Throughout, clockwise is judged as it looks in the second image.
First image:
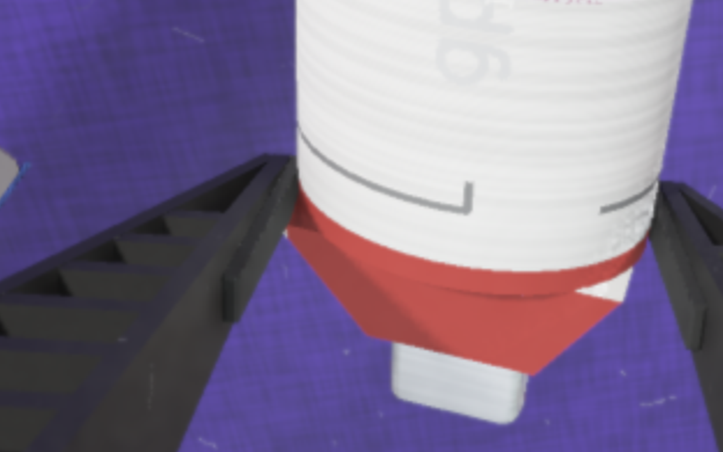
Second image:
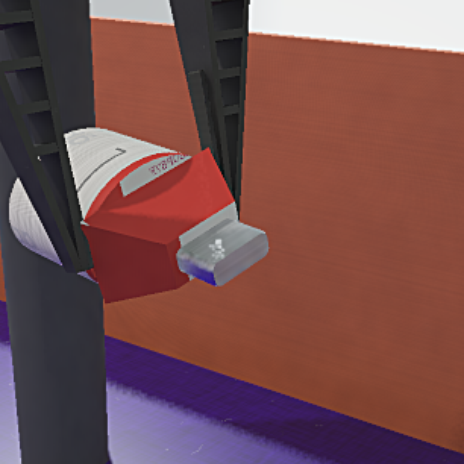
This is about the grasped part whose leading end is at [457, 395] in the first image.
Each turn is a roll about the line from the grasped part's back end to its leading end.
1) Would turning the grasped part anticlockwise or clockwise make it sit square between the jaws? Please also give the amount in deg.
Clockwise, 14°
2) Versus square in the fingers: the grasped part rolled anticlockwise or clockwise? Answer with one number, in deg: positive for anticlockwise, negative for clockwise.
14
